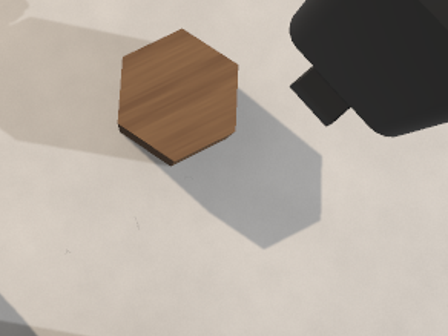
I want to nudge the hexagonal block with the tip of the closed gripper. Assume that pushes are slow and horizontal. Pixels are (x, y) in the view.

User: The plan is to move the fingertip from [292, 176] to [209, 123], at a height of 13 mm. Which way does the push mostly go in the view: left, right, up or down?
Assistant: left

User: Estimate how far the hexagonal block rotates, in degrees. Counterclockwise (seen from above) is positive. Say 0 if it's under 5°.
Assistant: 0
